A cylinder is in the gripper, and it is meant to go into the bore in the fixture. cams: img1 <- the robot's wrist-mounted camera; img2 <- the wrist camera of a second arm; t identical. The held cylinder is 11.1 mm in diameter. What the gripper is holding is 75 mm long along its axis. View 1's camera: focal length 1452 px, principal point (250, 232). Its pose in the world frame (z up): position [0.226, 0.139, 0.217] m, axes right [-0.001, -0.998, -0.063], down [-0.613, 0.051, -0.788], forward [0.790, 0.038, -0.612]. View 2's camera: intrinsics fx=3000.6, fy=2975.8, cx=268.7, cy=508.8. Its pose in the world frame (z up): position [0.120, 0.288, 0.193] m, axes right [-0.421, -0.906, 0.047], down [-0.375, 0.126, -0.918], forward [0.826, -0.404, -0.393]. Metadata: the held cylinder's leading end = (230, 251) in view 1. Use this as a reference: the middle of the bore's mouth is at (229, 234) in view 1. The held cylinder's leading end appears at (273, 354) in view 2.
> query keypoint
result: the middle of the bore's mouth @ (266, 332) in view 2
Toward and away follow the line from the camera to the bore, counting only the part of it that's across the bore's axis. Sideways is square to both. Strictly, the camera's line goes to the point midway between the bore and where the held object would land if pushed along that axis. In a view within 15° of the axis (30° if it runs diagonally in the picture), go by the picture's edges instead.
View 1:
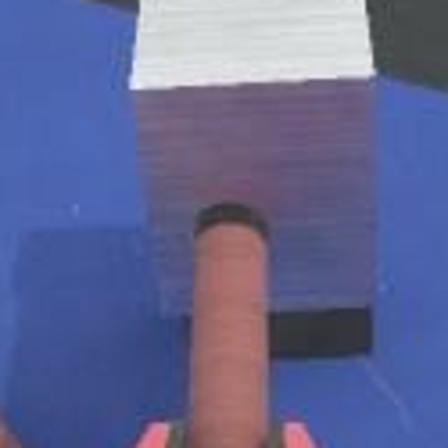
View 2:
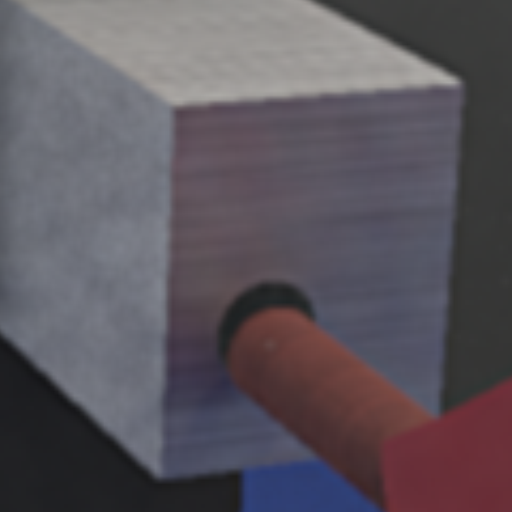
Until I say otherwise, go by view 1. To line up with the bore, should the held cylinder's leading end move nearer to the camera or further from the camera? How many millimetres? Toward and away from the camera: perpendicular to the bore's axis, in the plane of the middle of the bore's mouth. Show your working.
View 1: tip at (230, 251), bore at (229, 234)
View 2: tip at (273, 354), bore at (266, 332)
Let g be the gap along the axis, d the offset away from view 1's camera, and s the offset to the right in view 1
s ≈ 0.3 mm
In view 1 it looks 2.7 mm out along the axis: 0.61 g + 0.79 d = 2.7
In view 2 it looks 1.5 mm across the axis (down is positive): 0.82 d - 0.57 s = 1.5
Solving: g = 1.8 mm, d = 2.0 mm
Final answer: nearer, 2.0 mm
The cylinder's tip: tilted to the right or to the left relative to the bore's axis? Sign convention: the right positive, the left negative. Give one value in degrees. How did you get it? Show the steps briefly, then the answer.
Tip at (230, 251)
30 mm back along its center line: (228, 388)
If it were straight, that would be at (228, 386)
The difference has a component of 0.1 px to the right
At about 7.21 px/mm, that's 0.1 / 7.21 = 0.0 mm
Its back end leans asin(0.0 / 30) = 0° that way
Final answer: 0
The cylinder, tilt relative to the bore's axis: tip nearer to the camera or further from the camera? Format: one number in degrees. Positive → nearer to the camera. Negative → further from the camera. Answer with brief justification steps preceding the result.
If it were straight, the cylinder would be seen about 39° from end-on
It's seen about 39° from end-on
Its back end leans 39 - 39 = 0°
Final answer: 0
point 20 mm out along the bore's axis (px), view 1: (228, 319)
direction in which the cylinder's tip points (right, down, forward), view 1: [0.00, -0.62, 0.78]
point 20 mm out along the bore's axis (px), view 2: (345, 393)
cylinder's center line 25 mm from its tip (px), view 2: (373, 436)
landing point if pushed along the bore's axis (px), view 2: (266, 349)
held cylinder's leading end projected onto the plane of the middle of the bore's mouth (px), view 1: (230, 244)
